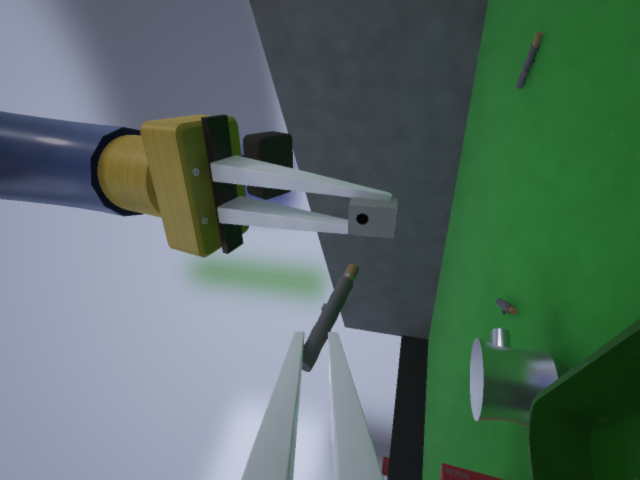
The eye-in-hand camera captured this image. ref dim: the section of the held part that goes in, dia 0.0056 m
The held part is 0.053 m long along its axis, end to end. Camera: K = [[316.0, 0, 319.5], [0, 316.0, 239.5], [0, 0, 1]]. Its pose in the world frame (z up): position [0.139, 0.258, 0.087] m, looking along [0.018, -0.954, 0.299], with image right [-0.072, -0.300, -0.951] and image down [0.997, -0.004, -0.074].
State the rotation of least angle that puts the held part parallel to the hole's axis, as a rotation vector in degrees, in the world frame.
[-13, 8, 15]

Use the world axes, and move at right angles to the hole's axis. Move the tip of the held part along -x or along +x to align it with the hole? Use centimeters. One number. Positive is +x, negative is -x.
-1.15

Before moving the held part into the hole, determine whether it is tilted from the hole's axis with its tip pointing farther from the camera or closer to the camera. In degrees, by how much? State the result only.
closer, 18.3°

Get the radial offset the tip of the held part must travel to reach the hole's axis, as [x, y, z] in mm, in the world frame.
[-11.5, 5.6, -1.6]

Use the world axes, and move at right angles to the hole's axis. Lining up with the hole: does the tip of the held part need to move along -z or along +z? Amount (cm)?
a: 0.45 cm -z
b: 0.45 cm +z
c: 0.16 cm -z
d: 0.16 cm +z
c

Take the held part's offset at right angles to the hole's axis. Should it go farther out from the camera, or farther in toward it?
Farther in toward the camera, 12.9 mm.

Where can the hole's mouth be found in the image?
(362, 219)

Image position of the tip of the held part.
(353, 267)

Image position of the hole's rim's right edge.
(368, 220)

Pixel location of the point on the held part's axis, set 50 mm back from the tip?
(307, 358)

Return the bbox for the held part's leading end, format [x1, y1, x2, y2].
[348, 263, 359, 271]

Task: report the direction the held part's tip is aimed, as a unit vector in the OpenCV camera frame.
[0.43, -0.64, 0.64]

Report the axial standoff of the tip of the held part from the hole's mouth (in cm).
3.04 cm

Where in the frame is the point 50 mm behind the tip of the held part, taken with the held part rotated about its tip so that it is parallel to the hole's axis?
(338, 343)

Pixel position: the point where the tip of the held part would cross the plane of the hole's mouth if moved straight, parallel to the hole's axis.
(359, 239)

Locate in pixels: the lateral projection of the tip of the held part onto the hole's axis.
(356, 244)
